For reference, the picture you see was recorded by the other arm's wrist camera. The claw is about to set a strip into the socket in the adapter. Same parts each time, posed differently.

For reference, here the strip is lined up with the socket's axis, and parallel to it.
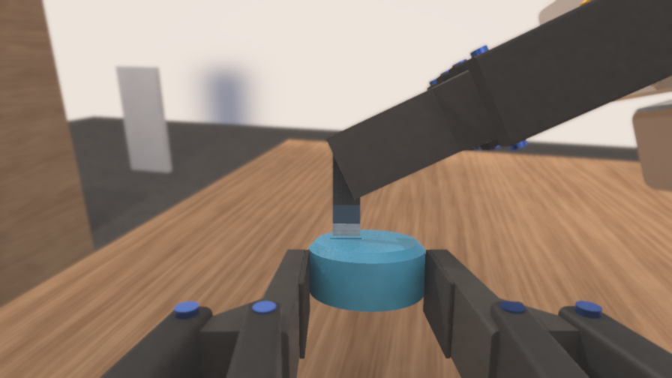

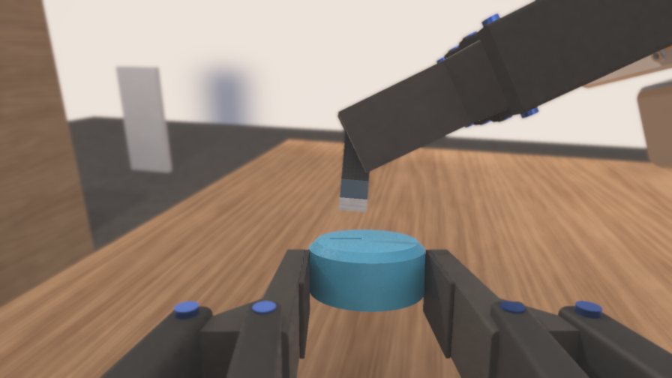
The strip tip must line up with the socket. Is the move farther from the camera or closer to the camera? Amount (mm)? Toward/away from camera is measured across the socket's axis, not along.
0 mm

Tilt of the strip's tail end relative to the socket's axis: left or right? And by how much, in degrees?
Right, 4°

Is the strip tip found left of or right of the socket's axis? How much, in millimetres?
Right, 2 mm
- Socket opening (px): (346, 238)
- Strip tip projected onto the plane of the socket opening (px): (352, 238)
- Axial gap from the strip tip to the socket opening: 9 mm

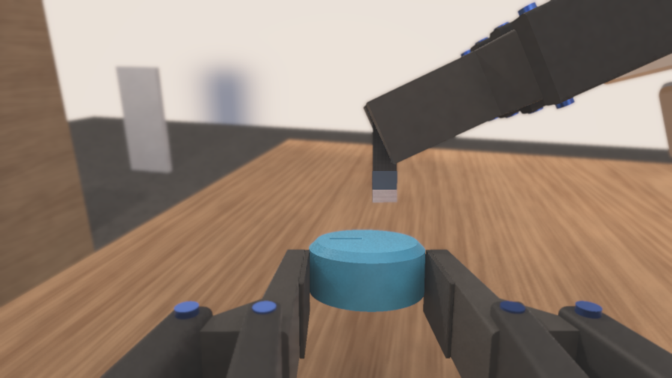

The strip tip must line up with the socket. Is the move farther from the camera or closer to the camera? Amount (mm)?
Closer, 1 mm

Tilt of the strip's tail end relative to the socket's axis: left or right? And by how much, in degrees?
0°

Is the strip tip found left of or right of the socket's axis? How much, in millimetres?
Right, 12 mm
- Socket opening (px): (346, 238)
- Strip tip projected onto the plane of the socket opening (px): (384, 238)
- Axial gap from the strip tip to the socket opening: 12 mm

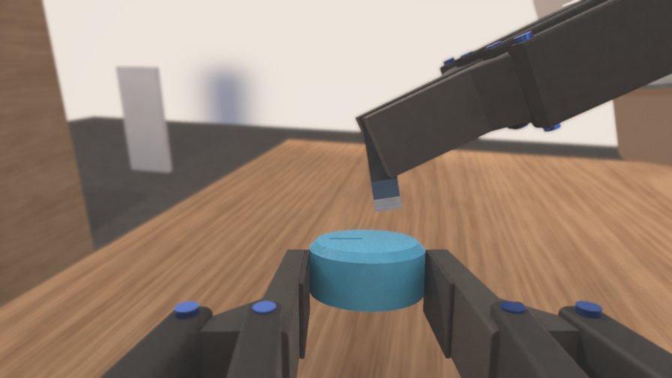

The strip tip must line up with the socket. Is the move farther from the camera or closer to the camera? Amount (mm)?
Closer, 5 mm

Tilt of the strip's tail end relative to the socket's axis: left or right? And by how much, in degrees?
Left, 9°

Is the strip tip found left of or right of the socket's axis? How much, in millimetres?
Right, 14 mm
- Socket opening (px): (346, 238)
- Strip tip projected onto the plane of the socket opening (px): (388, 236)
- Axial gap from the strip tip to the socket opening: 9 mm

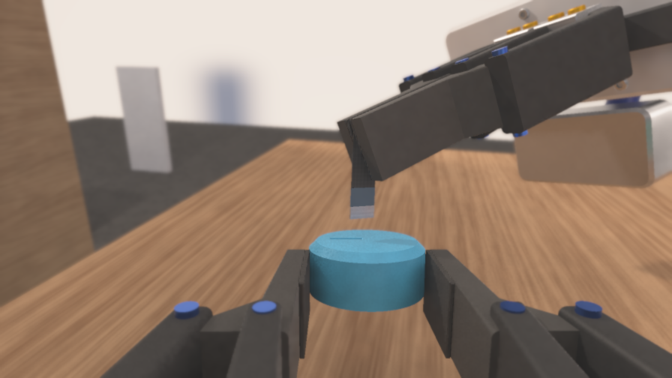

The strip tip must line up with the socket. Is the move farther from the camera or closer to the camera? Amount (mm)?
Closer, 1 mm

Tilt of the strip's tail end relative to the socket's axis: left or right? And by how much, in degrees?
Right, 2°

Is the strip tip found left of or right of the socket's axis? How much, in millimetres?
Right, 5 mm
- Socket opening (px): (346, 238)
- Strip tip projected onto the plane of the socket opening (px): (361, 237)
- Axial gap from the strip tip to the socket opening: 6 mm

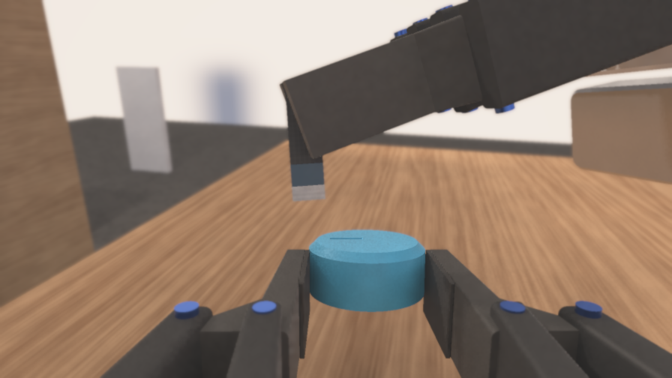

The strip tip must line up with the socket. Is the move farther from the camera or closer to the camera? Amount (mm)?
Farther, 17 mm

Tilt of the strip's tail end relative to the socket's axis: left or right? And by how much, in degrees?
Left, 3°

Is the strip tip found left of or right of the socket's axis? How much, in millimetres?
Left, 11 mm
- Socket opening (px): (346, 238)
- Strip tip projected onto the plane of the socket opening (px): (309, 252)
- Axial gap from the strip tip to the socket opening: 15 mm

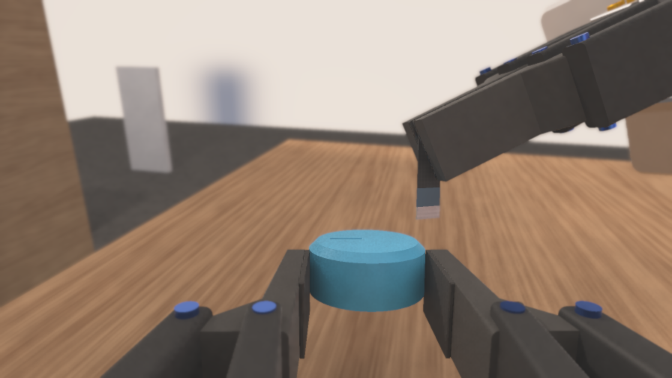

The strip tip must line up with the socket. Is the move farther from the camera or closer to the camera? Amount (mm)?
Closer, 5 mm

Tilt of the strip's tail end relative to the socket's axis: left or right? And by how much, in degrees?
0°

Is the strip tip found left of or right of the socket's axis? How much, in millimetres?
Right, 26 mm
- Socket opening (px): (346, 238)
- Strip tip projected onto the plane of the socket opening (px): (427, 238)
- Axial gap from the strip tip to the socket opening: 6 mm

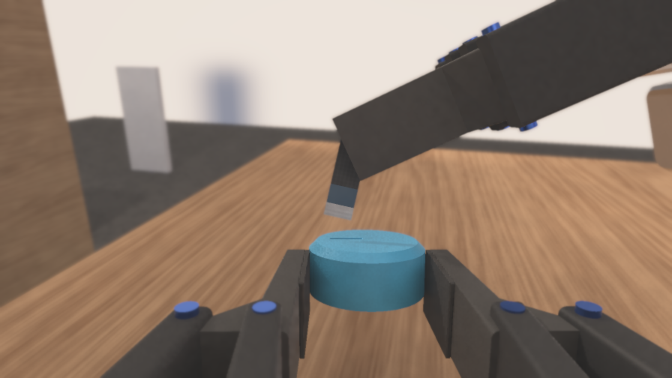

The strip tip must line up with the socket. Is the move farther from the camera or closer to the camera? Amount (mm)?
Farther, 1 mm

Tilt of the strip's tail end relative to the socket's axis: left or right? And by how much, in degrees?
Right, 13°

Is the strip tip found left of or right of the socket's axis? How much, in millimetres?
Left, 3 mm
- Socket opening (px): (346, 238)
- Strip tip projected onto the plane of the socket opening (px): (337, 239)
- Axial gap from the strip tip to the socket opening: 7 mm
